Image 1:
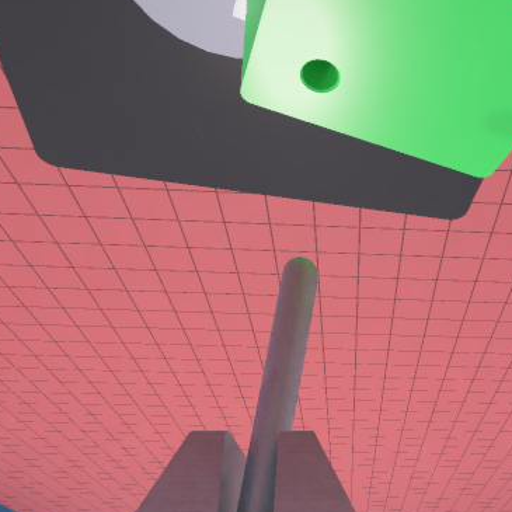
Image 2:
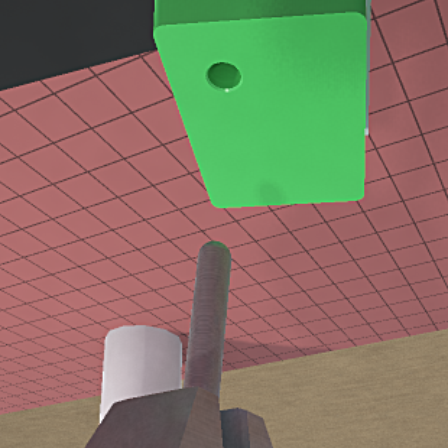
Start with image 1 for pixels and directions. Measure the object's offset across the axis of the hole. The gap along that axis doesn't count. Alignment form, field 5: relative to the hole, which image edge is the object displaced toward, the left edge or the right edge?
Left edge
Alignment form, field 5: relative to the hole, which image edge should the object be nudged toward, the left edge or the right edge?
Right edge
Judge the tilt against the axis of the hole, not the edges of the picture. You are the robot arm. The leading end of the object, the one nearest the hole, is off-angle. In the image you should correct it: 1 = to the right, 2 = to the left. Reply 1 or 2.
2
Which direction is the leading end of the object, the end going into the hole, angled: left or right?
right
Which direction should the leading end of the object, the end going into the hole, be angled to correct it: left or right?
left
